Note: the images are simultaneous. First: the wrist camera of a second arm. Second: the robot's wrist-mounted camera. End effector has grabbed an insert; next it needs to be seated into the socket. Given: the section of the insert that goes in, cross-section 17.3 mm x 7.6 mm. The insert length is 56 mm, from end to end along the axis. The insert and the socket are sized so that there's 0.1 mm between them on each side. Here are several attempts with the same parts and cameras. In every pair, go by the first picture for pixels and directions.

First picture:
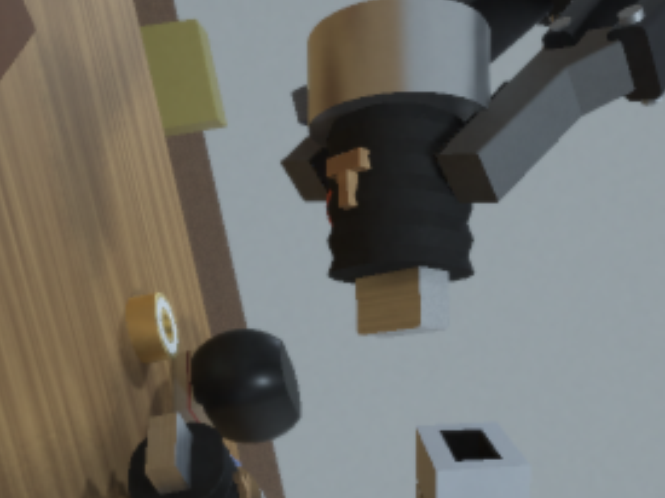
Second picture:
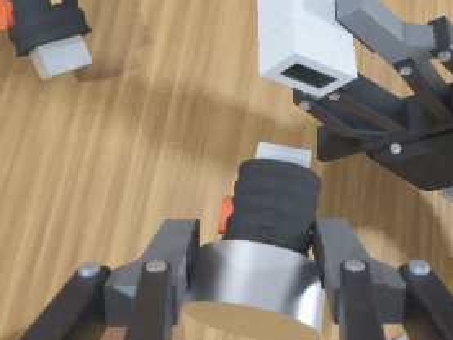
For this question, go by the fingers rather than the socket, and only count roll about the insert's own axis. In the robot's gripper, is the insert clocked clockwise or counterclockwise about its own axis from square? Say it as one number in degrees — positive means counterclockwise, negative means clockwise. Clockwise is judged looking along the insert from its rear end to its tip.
-1
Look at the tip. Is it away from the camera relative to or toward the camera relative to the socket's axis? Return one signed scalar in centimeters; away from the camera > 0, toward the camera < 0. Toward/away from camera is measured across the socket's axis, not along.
-0.14
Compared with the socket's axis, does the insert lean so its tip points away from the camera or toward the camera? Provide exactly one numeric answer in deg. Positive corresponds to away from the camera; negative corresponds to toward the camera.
-17
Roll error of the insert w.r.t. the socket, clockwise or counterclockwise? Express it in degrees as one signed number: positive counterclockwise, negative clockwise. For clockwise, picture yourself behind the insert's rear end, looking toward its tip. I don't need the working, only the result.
37
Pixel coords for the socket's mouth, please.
(469, 444)

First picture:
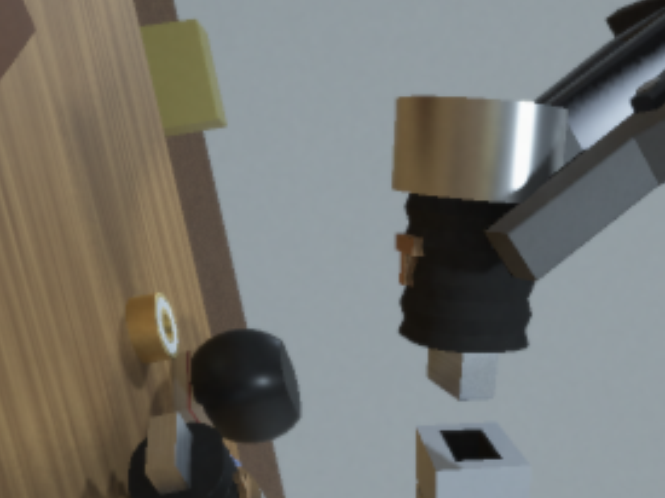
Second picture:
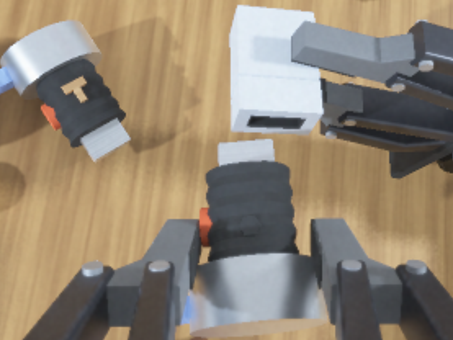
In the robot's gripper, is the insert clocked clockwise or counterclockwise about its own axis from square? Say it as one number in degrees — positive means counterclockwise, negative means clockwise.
3
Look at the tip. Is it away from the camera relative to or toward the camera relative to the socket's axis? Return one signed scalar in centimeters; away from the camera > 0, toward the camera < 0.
1.00
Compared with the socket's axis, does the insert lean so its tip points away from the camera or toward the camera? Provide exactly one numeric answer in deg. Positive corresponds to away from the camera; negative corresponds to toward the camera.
1
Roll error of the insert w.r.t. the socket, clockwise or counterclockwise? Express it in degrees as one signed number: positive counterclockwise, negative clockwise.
14
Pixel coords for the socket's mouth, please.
(469, 444)

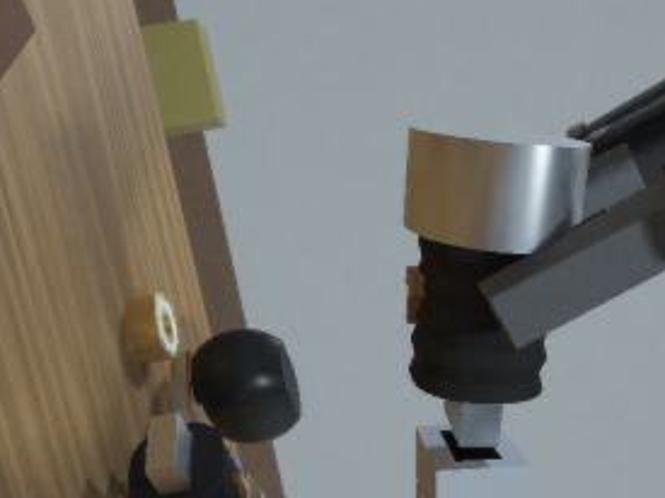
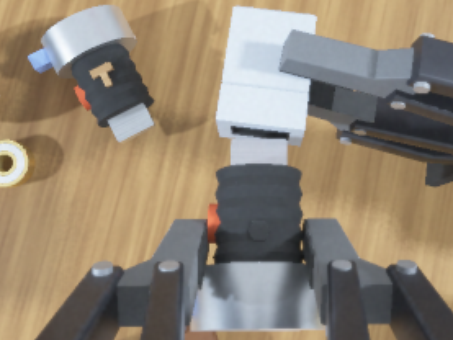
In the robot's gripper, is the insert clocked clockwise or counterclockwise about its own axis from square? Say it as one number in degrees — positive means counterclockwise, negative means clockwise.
0
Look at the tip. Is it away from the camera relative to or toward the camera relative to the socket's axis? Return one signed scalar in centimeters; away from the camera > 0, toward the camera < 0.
0.00
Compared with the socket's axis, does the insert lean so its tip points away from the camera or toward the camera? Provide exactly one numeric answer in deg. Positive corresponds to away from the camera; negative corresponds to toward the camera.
6
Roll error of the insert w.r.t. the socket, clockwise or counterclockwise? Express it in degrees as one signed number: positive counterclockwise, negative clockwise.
0
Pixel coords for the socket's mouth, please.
(469, 444)

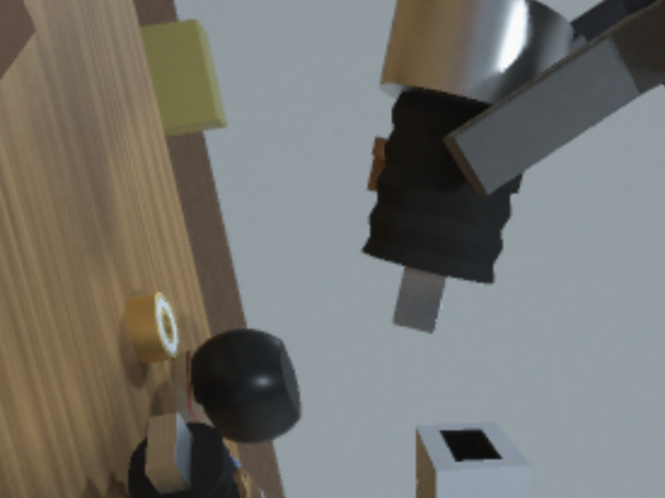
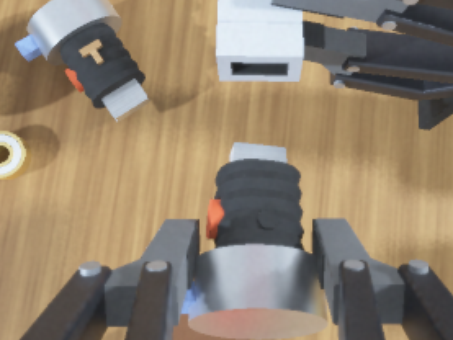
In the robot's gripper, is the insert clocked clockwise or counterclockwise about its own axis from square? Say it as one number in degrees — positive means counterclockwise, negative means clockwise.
-12
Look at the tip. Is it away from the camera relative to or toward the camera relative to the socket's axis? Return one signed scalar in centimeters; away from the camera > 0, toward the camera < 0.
-0.12
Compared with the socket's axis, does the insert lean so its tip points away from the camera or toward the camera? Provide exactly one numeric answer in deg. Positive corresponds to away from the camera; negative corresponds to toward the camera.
-2
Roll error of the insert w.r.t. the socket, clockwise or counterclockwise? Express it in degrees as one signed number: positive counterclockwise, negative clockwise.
-12
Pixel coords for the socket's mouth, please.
(469, 444)

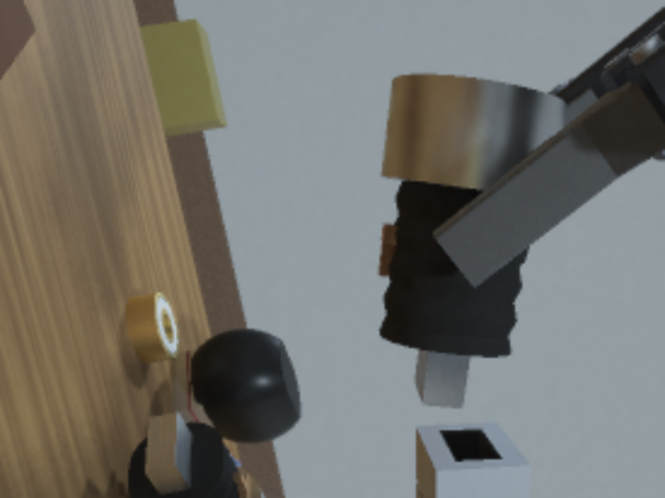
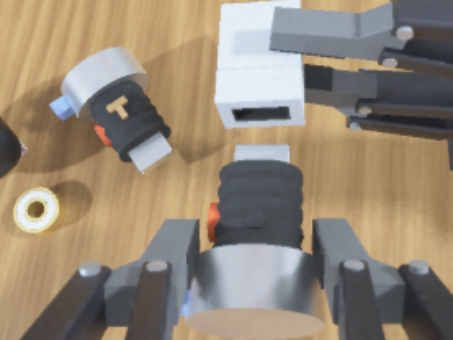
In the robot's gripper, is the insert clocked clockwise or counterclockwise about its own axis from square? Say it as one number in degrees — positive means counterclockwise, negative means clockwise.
4
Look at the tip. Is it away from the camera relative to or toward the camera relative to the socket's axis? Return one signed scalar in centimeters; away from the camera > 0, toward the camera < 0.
-0.11
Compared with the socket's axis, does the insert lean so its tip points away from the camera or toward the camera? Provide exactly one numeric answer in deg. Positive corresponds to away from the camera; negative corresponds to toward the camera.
-2
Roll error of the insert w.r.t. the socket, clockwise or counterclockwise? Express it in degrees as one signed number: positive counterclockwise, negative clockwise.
-3
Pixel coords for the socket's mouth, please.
(469, 444)

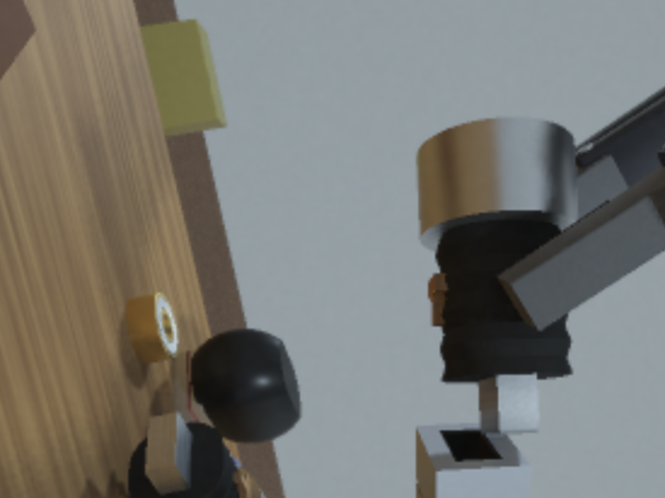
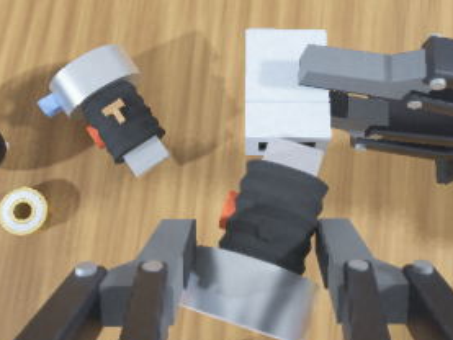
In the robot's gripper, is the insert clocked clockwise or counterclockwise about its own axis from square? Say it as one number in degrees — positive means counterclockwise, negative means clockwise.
0
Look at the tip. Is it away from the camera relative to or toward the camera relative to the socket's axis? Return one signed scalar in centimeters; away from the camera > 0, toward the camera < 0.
-0.10
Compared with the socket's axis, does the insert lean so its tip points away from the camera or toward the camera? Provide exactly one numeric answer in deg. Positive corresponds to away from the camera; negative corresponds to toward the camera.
-18
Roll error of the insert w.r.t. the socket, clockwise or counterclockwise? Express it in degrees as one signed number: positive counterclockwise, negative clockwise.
0
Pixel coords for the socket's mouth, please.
(469, 444)
